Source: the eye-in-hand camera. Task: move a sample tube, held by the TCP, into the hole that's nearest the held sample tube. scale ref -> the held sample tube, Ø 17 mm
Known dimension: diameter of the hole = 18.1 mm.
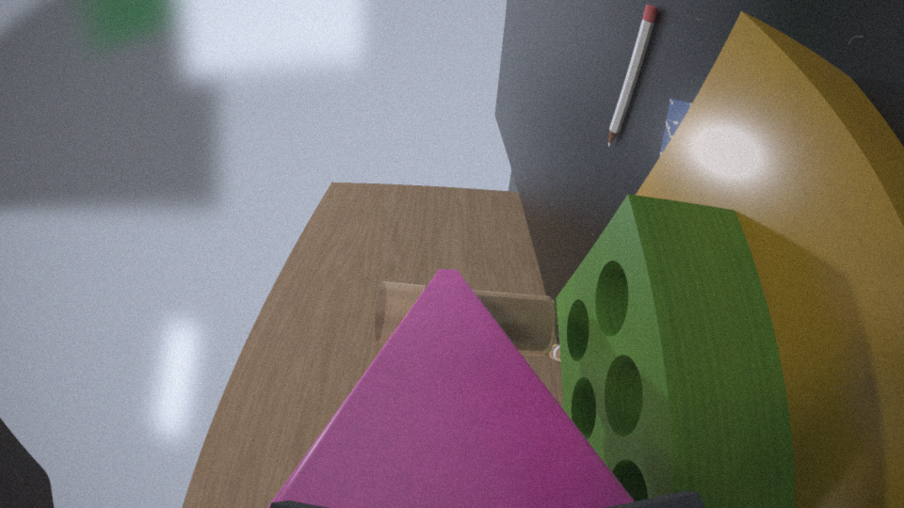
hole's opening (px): (577, 330)
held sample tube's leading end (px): (548, 326)
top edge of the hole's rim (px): (577, 299)
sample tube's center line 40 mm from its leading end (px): (406, 314)
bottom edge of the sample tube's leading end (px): (546, 352)
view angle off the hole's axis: 69°
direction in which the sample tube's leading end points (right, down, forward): [1.00, 0.09, 0.02]
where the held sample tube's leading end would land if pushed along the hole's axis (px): (578, 326)
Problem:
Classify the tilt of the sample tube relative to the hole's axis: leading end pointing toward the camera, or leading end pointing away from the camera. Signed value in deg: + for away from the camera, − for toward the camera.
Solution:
0
